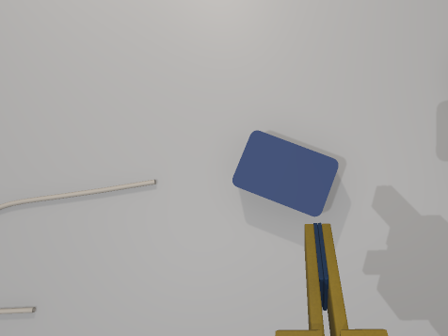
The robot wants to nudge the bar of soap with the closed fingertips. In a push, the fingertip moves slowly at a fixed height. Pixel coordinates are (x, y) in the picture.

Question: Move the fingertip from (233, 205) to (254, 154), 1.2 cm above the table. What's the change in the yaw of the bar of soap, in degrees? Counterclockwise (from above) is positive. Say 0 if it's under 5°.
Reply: -36
